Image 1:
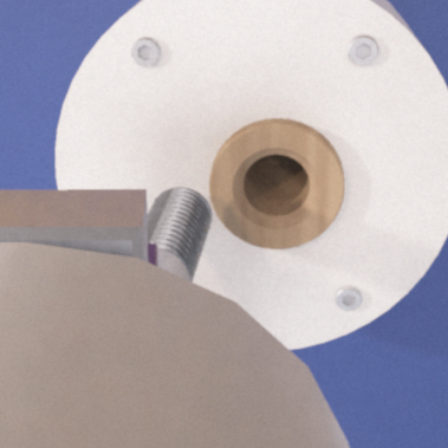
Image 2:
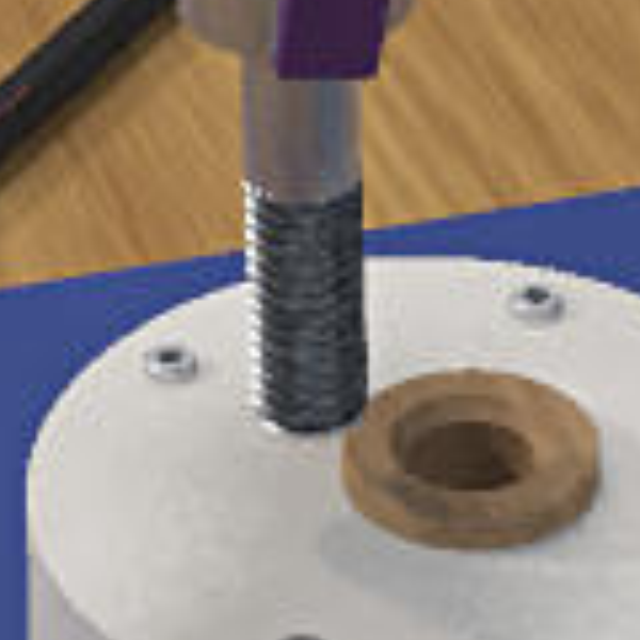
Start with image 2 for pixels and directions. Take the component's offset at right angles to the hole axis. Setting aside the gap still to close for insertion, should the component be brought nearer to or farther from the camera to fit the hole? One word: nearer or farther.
farther
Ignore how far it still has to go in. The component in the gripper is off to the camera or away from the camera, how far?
To the camera, 7.0 mm.
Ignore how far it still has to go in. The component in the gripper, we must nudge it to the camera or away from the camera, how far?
Away from the camera, 7.0 mm.
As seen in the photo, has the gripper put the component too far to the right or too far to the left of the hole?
It has put it too far to the left.
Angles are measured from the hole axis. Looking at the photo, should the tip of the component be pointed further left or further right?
It should be pointed further left.
